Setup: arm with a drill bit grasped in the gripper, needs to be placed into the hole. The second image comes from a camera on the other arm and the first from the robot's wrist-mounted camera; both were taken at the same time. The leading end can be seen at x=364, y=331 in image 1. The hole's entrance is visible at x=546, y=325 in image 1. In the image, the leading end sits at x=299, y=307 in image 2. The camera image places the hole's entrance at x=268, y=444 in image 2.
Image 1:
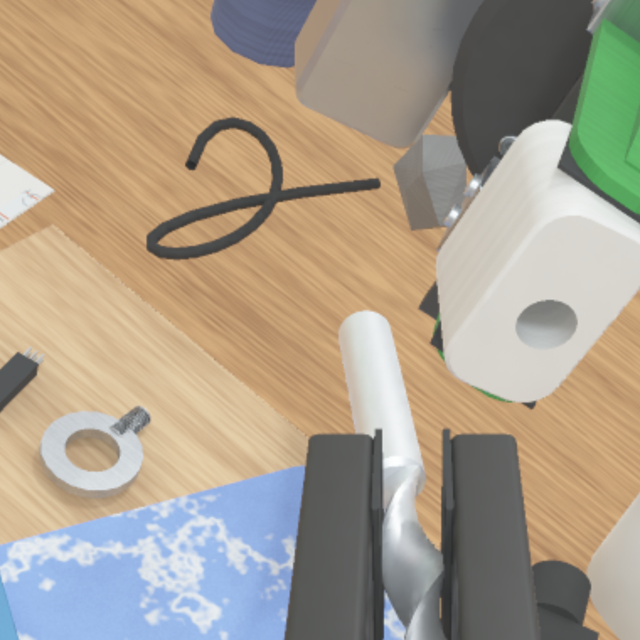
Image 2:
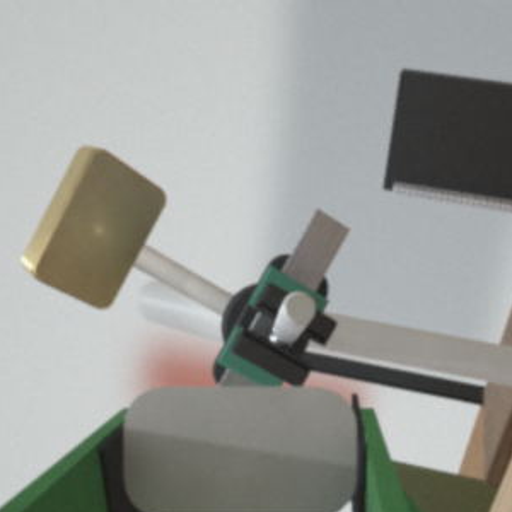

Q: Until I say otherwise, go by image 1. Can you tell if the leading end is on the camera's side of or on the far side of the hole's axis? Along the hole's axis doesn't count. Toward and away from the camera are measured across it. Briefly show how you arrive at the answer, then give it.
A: Leading end at x=364, y=331, hole at x=546, y=325
Gap along the axis ≈ 12.3 mm
Pushed straight in, it lands at x=362, y=279
Its miss has a component of 67.1 px towards the camera
Scale that way ≈ 5.42 px/mm
Offset = 67.1 / 5.42 = 12.4 mm
Final answer: Camera's side
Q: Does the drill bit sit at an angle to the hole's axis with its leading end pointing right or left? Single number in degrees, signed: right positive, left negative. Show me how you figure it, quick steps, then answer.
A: Leading end at x=364, y=331
50 mm back along its center line: x=414, y=569
If it were straight, that would be at x=371, y=607
The difference has a component of 48.3 px right
At about 9.02 px/mm, that's 48.3 / 9.02 = 5.4 mm
Its tail end leans asin(5.4 / 50) = 6° that way, so its leading end points left
Final answer: -6
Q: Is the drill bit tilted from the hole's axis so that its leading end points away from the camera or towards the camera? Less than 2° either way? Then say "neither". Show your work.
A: If it were straight, the drill bit would be seen about 38° from end-on
It's seen about 32° from end-on
Its tail end leans 38 - 32 = 6° towards the camera, so its leading end points away from the camera
Final answer: Away
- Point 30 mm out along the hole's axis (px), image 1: x=572, y=461
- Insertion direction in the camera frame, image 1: [-0.04, -0.70, 0.72]
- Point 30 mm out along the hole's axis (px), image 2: x=280, y=432
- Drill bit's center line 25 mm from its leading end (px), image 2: x=289, y=324
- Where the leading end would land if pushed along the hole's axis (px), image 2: x=296, y=298
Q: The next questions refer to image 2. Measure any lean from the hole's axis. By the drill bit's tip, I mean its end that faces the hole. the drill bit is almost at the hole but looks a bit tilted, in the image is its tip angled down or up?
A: its tip is angled up.
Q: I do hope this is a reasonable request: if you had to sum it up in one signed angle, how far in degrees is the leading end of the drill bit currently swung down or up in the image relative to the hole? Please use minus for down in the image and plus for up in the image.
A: +2°
